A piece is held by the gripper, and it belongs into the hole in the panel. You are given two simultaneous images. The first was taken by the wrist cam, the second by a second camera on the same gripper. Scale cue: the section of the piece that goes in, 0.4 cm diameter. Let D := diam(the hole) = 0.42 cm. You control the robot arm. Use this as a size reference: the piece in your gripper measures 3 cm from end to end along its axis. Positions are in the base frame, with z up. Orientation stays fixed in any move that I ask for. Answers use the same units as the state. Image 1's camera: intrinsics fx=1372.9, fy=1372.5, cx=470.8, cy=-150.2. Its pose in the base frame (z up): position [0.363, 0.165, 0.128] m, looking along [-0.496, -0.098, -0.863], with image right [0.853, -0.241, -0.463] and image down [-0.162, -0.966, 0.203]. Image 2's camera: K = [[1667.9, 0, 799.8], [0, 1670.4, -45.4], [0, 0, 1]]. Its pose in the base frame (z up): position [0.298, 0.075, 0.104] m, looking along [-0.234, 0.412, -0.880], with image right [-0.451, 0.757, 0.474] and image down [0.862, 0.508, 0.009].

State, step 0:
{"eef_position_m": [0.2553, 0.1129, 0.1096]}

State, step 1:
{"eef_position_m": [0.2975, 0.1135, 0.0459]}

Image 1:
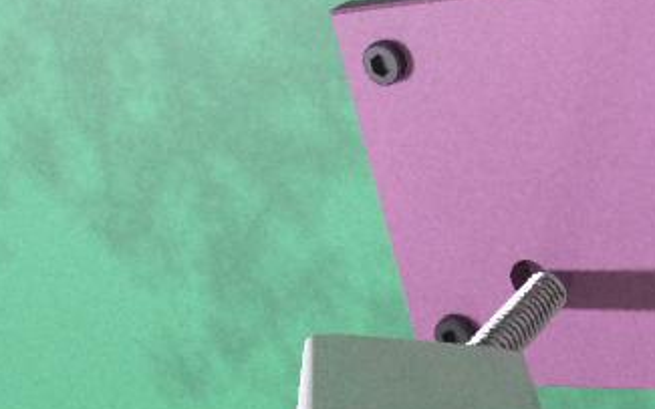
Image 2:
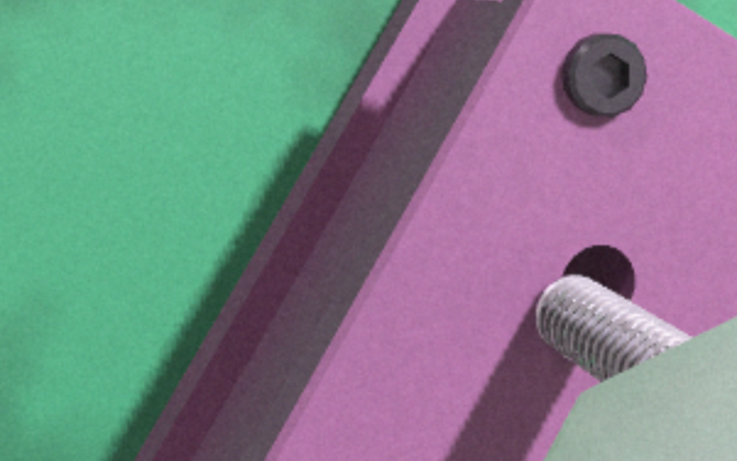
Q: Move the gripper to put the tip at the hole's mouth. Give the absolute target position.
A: [0.2956, 0.1144, 0.0456]
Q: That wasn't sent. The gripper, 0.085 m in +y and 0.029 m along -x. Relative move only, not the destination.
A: [-0.0290, 0.0850, 0.0000]
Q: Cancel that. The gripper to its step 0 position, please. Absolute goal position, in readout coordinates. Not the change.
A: [0.2553, 0.1129, 0.1096]
